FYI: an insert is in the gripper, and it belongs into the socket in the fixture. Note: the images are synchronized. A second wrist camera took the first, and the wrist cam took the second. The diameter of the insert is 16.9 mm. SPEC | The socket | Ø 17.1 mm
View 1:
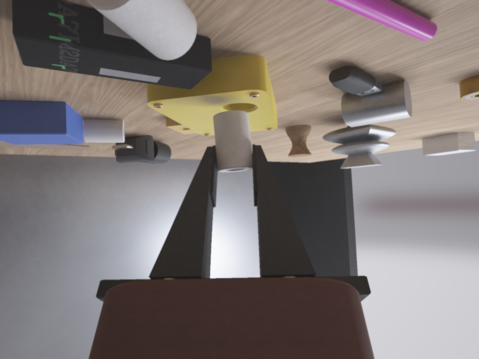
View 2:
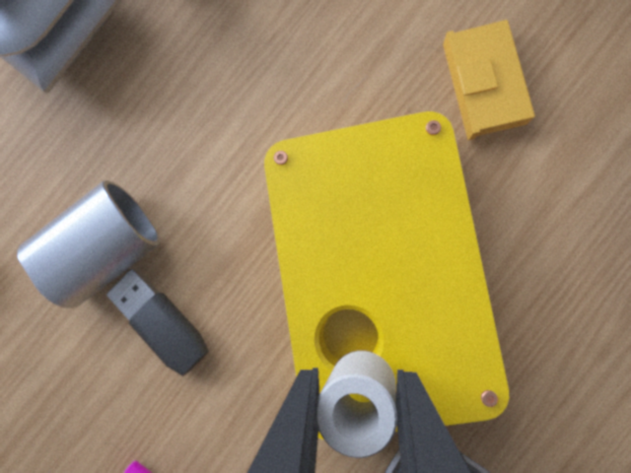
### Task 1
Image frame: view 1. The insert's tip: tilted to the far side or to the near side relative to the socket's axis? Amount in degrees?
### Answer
Far side, 2°

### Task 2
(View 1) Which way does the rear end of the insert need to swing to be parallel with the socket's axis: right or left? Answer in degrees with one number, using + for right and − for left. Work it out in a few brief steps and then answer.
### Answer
Tip at (230, 116)
20 mm back along its center line: (234, 157)
If it were straight, that would be at (232, 157)
The difference has a component of 2.0 px right
At about 2.11 px/mm, that's 2.0 / 2.11 = 0.9 mm
Its rear end leans asin(0.9 / 20) = 3° that way, so its tip points left
Answer: -3

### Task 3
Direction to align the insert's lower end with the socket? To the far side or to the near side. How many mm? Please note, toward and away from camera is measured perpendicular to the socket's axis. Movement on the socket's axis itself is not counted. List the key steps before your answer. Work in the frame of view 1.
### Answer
Tip at (230, 116), socket at (238, 108)
Gap along the axis ≈ 6.3 mm
Pushed straight in, it lands at (229, 103)
Its miss has a component of 6.0 px to the near side
Scale that way ≈ 0.58 px/mm
Offset = 6.0 / 0.58 = 10.3 mm
Answer: Far side, 10.3 mm
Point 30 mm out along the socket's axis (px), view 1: (241, 166)
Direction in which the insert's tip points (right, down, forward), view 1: [-0.10, -0.99, 0.08]
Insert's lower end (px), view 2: (363, 383)
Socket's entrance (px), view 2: (348, 340)
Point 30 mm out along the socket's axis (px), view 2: (342, 357)
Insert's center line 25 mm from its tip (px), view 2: (355, 415)
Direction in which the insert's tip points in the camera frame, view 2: [0.17, 0.07, 0.98]
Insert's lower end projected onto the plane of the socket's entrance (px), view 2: (363, 378)

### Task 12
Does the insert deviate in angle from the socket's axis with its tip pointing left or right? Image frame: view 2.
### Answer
Right
